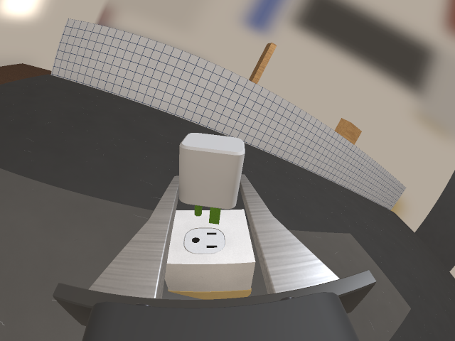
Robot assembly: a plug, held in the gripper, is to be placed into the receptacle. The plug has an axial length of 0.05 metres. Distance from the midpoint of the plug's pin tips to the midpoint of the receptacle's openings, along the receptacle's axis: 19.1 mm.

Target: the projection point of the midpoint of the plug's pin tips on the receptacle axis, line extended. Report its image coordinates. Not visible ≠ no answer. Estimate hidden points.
[202, 218]
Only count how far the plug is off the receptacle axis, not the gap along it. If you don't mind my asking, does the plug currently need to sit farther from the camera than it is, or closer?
closer
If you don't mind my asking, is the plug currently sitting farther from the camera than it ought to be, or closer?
farther
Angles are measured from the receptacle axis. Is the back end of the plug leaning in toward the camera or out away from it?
toward
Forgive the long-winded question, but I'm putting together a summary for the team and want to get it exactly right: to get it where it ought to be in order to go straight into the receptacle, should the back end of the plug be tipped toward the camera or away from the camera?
Away
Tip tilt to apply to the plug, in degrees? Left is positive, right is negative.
-5.7°
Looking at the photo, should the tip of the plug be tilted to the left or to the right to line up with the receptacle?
To the right.
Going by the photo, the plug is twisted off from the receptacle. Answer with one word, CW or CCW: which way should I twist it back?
CCW
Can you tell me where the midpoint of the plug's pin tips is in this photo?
[206, 215]
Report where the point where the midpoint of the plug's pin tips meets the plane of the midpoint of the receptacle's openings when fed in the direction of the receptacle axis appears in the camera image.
[208, 237]
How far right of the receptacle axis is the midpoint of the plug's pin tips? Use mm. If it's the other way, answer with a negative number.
+2.9
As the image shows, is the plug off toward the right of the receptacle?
Yes
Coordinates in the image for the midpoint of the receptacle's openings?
[204, 240]
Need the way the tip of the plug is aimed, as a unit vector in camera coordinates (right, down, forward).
[-0.12, 0.88, 0.46]
